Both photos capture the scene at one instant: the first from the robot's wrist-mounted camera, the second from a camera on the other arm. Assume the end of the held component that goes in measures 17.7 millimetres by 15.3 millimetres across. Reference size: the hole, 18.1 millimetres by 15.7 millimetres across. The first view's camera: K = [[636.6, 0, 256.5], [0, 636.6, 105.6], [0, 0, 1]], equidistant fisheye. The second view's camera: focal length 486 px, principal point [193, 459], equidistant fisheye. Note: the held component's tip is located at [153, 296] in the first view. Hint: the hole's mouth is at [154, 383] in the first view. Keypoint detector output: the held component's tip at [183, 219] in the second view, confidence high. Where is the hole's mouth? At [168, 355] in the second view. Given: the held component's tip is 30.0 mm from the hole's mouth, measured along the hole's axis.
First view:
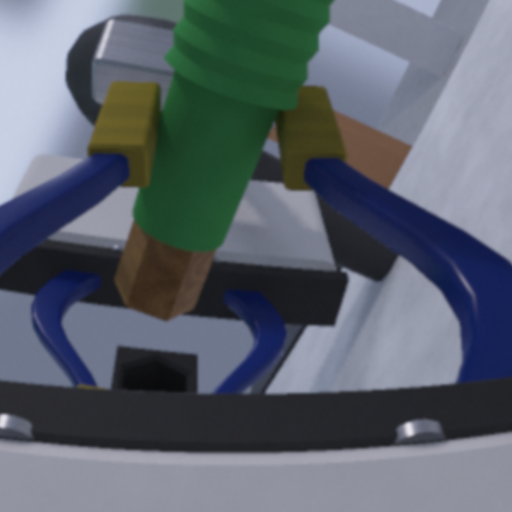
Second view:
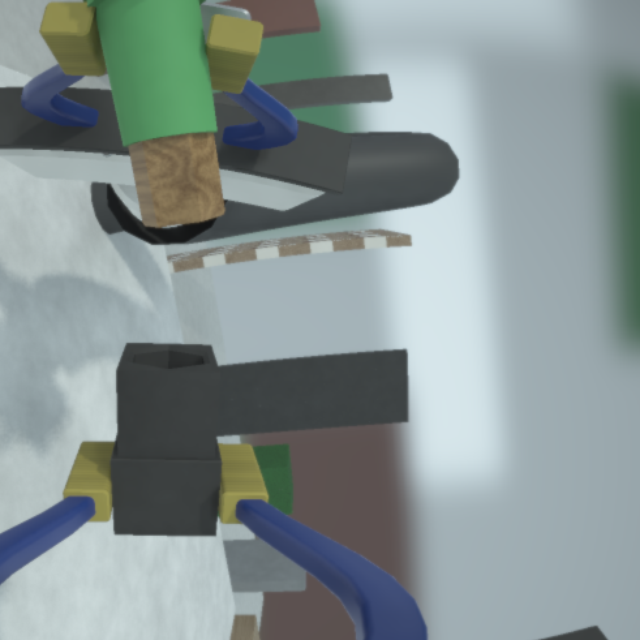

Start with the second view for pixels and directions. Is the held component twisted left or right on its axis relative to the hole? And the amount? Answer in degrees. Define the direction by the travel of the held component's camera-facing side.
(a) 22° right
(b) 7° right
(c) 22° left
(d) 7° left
a

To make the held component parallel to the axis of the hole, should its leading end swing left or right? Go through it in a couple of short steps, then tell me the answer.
Leading end at [183, 219]
30 mm back along its center line: [161, 85]
If it were straight, that would be at [189, 87]
The difference has a component of 28.5 px left
At about 4.91 px/mm, that's 28.5 / 4.91 = 5.8 mm
Its rear end leans asin(5.8 / 30) = 11° that way, so its leading end points right
Answer: left

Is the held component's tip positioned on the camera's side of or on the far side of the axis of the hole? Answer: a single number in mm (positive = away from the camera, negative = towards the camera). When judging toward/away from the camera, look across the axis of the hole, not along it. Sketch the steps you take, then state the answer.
The second view: leading end at [183, 219], hole at [168, 355]
The first view: leading end at [153, 296], hole at [154, 383]
Let g be the gap along the axis, d the offset away from the second view's camera, and s the offset to the right in the second view
s ≈ 2.3 mm
In the second view it looks 29.5 mm out along the axis: 0.97 g + 0.26 d = 29.5
In the first view it looks 18.2 mm out along the axis: 0.67 g - 0.75 d = 18.2
Solving: g = 29.8 mm, d = 2.3 mm
Answer: +2.3

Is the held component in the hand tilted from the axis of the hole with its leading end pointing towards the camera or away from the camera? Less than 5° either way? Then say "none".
away
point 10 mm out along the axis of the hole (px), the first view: [157, 355]
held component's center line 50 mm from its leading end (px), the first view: [232, 75]
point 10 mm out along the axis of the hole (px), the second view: [169, 311]
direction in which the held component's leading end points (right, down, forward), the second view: [0.15, 0.81, 0.57]
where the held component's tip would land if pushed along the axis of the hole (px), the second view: [178, 353]
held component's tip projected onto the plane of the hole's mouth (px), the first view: [144, 389]
